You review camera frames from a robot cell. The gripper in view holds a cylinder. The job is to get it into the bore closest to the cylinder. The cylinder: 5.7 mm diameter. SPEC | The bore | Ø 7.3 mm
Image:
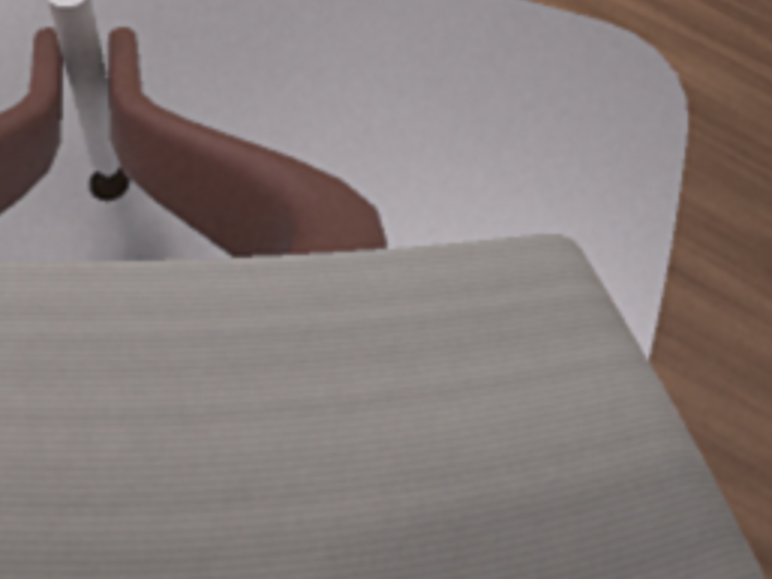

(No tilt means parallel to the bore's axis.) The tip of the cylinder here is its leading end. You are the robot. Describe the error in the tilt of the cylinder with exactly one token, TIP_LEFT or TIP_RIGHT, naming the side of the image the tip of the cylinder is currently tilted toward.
TIP_LEFT
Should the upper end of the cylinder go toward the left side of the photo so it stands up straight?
Yes
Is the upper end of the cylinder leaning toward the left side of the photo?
No
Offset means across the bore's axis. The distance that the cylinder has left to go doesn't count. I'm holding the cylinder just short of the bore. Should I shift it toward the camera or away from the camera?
I should shift it toward the camera.
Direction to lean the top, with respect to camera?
Away from the camera.
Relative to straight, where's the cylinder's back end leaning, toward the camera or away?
It's leaning toward the camera.
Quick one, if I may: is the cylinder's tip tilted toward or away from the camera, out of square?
Away
